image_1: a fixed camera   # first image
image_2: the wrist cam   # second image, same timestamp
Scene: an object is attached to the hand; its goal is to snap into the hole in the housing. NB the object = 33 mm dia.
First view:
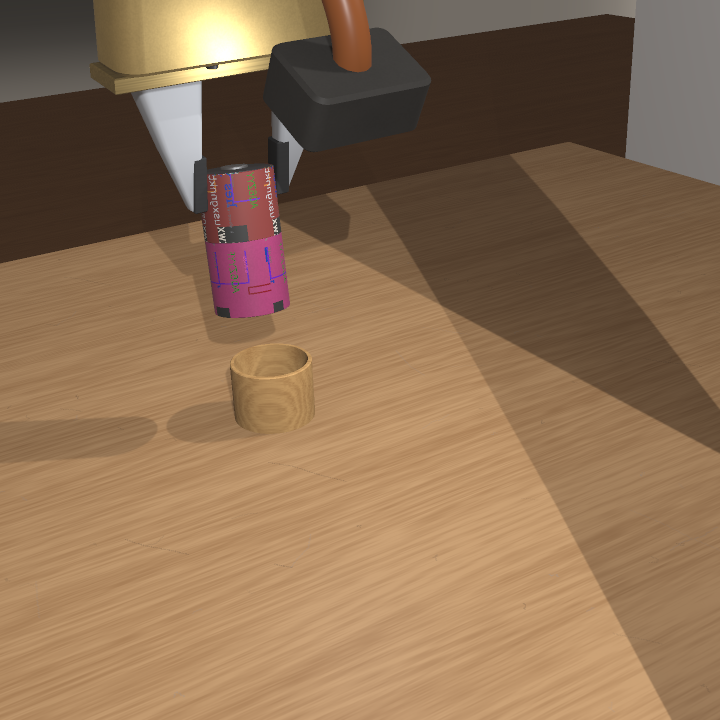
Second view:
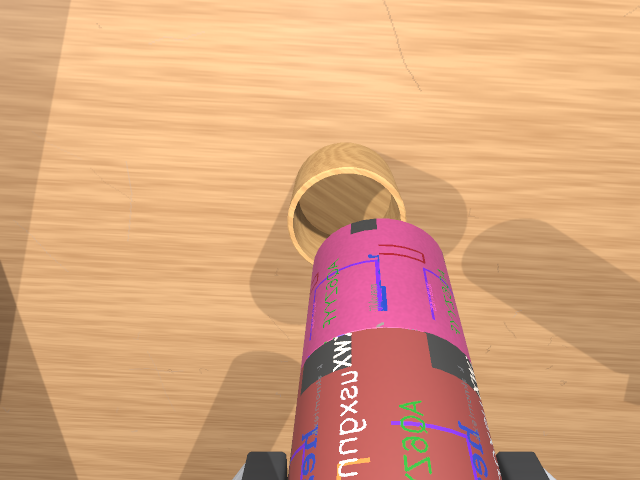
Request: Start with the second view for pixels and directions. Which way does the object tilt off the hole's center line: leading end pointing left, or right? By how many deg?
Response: Right, 4 degrees

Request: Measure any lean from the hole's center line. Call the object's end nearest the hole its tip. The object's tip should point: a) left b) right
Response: a

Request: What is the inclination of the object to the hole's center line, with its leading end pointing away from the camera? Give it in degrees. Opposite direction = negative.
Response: -9

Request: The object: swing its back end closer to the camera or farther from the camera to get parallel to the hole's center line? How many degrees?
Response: Closer, 9 degrees

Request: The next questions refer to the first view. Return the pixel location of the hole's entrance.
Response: [270, 360]

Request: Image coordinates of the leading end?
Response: [252, 308]

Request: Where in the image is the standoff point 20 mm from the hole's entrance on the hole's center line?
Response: [267, 319]

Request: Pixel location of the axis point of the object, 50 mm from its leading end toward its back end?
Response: [237, 194]

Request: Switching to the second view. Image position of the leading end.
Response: [378, 271]

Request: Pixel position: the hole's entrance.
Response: [346, 224]

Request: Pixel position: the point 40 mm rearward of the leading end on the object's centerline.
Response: [388, 422]

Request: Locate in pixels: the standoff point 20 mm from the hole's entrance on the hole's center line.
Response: [348, 257]

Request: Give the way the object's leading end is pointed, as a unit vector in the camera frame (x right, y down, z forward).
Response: [0.05, -0.60, 0.80]

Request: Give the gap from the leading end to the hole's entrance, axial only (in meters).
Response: 0.0271 m

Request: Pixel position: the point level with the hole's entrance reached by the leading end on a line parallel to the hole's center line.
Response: [369, 224]

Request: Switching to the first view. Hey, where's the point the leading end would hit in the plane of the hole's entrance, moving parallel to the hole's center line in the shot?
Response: [257, 364]
